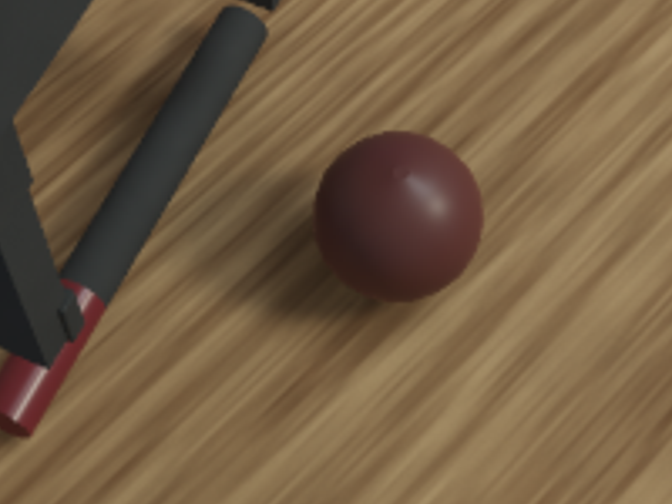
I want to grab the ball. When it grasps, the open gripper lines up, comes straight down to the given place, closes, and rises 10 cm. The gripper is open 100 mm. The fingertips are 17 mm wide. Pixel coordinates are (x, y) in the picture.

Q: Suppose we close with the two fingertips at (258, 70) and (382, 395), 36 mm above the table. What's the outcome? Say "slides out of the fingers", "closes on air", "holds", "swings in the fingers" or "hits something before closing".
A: slides out of the fingers
